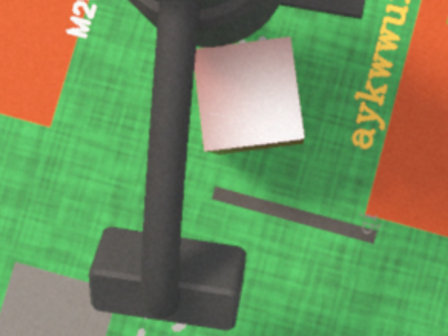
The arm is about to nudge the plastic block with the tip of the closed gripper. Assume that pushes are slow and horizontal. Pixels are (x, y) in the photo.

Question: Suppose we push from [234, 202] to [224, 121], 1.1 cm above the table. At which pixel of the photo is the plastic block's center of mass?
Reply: [252, 99]

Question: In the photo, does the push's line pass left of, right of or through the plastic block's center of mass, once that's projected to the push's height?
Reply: Left of it

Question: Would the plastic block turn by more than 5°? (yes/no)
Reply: yes
